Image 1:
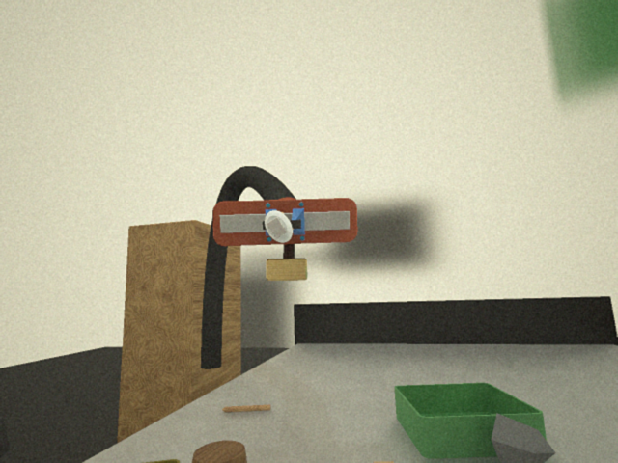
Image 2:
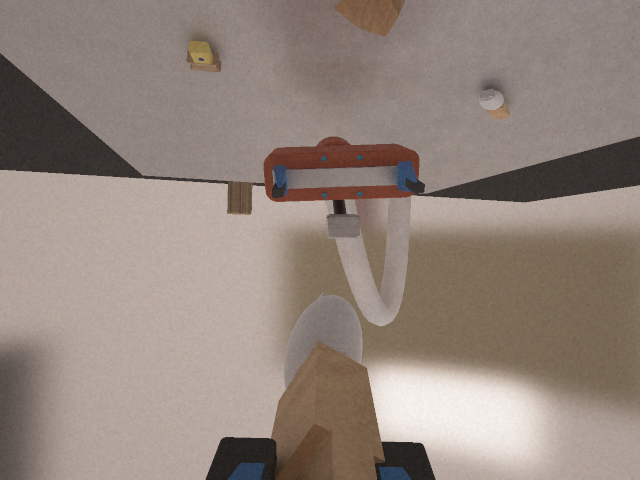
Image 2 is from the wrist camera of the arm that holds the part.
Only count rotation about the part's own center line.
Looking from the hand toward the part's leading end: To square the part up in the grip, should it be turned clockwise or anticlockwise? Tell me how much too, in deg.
30° anticlockwise

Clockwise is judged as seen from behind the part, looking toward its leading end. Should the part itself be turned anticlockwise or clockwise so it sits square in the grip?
Anticlockwise
